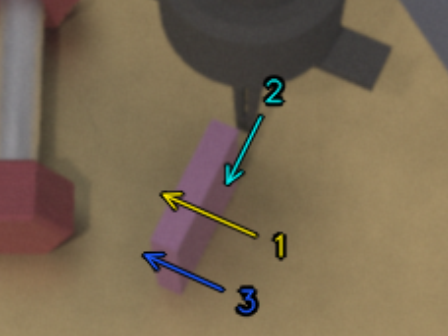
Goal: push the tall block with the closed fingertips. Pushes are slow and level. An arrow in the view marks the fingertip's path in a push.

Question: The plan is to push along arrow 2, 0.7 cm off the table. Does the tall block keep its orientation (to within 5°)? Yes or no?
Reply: Yes
